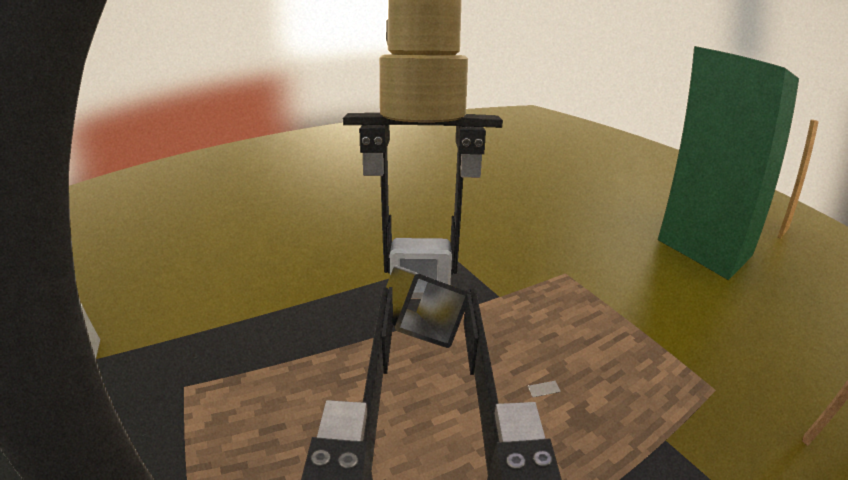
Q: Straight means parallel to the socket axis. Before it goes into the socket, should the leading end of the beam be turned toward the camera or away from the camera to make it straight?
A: toward
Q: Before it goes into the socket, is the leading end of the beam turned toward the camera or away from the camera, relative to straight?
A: away
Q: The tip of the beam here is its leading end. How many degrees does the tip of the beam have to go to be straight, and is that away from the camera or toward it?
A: 27°, toward the camera
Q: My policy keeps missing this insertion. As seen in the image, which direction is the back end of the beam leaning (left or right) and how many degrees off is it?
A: Right, 9 degrees
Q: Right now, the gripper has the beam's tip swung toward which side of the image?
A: Left
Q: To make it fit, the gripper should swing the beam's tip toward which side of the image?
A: Right
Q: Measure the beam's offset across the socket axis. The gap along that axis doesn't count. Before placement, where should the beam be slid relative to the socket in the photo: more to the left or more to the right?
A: It should be slid more to the right.
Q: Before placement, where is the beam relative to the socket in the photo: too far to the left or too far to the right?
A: It's too far to the left.
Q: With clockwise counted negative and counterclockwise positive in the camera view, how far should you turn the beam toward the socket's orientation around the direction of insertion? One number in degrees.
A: +22°
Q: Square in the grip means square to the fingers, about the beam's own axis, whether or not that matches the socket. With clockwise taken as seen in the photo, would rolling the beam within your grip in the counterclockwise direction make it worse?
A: No
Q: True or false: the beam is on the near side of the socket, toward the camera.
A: False
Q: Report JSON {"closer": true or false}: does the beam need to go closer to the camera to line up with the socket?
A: {"closer": true}
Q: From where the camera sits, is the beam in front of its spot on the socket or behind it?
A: behind
